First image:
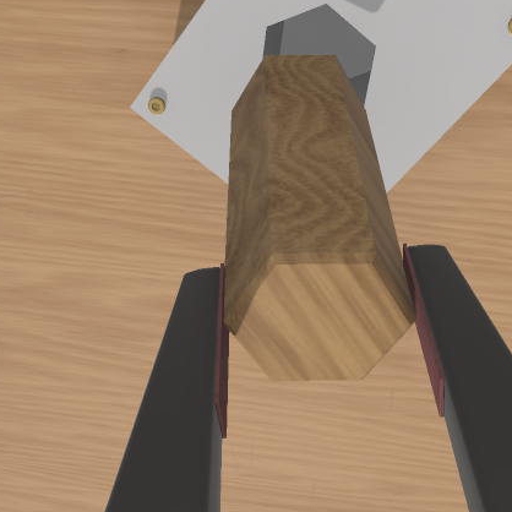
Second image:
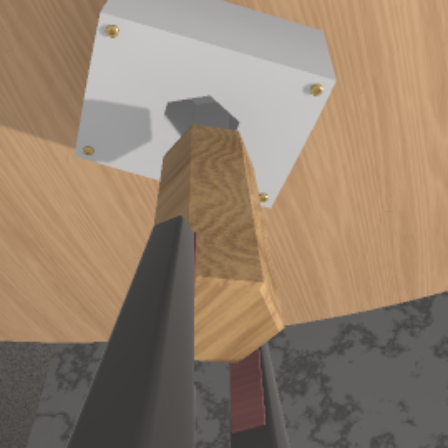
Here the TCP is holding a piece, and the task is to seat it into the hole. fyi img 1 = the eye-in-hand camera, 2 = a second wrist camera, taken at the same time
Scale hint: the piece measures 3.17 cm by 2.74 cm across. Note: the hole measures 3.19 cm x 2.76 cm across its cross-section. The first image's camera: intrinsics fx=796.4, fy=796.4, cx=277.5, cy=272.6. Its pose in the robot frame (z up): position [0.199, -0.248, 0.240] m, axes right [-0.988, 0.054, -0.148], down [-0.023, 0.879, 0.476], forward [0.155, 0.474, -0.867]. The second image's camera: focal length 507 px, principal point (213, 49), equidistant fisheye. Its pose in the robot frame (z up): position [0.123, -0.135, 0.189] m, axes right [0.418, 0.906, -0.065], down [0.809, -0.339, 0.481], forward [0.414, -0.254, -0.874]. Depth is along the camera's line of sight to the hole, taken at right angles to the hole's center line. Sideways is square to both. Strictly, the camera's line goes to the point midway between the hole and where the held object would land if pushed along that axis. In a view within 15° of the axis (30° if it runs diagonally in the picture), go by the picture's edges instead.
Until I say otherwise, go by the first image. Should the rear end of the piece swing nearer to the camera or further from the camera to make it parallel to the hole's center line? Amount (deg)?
5° nearer
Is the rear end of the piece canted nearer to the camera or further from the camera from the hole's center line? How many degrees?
5° further
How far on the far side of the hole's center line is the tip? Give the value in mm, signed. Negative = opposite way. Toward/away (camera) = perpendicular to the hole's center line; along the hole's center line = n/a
5.4
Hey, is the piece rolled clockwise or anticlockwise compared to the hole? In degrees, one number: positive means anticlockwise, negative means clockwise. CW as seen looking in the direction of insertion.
-23
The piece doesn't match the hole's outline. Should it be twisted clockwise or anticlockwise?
anticlockwise
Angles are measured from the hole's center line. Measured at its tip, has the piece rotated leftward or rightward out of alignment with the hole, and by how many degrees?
Leftward, 13°
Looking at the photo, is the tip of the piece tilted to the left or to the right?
To the left.
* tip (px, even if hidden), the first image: (298, 108)
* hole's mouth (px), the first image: (315, 68)
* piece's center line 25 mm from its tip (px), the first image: (304, 161)
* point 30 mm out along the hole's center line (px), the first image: (301, 102)
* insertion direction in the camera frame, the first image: [0.15, -0.48, 0.87]
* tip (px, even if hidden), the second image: (208, 161)
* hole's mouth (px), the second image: (198, 128)
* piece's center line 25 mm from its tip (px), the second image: (210, 200)
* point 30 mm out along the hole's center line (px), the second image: (190, 183)
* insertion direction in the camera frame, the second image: [0.06, -0.48, 0.87]
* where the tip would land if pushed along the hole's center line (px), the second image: (212, 129)
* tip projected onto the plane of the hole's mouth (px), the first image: (307, 87)
